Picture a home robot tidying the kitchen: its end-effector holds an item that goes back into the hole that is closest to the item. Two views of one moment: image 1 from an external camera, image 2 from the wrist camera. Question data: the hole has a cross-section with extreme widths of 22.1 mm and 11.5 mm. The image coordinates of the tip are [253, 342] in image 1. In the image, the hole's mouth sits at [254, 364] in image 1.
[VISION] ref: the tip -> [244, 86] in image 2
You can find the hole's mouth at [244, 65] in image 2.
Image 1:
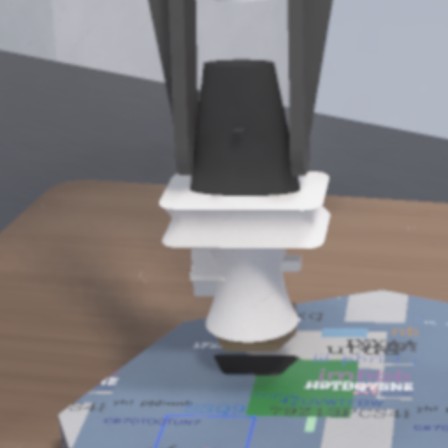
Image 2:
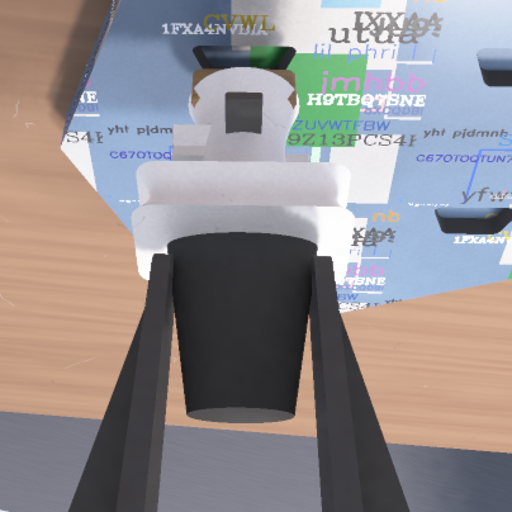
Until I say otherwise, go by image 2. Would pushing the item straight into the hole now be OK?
Yes. It's lined up and straight, so slide it straight in.

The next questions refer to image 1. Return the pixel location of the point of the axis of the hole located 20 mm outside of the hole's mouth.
[250, 292]

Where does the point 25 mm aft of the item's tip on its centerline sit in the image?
[248, 250]

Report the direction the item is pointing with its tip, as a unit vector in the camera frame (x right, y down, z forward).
[0.04, 0.93, 0.35]

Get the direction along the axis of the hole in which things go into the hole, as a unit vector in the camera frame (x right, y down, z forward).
[0.04, 0.93, 0.35]

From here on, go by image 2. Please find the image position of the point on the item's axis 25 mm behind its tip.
[243, 178]

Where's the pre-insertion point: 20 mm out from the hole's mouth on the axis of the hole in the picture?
[243, 134]

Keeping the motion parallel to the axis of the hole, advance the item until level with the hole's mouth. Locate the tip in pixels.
[244, 65]

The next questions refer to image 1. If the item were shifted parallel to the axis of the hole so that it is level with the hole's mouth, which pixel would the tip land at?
[254, 364]
